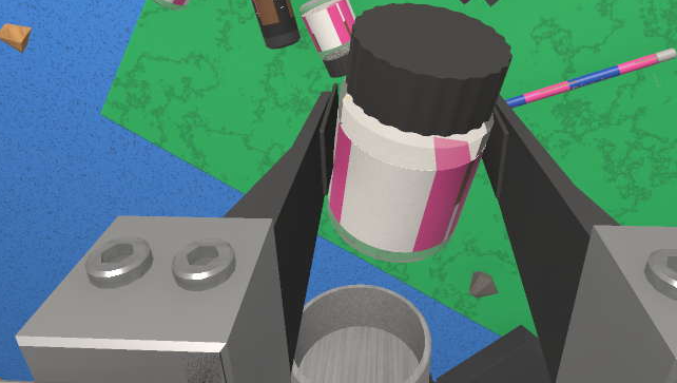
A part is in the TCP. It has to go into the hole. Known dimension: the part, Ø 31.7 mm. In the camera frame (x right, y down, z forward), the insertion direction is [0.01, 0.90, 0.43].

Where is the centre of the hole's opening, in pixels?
(358, 335)

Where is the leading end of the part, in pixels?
(390, 214)

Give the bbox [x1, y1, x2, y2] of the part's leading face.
[335, 176, 445, 260]

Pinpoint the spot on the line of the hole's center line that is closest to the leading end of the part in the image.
(356, 247)

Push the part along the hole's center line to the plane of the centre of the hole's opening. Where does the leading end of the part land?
(389, 298)

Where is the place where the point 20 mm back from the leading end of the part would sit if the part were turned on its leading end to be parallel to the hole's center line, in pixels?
(391, 142)

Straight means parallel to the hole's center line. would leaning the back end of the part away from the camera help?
yes

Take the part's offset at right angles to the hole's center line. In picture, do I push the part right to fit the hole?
No

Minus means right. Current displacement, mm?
-8.1 mm

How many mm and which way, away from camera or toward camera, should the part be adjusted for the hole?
12.6 mm toward the camera.

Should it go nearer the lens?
Yes
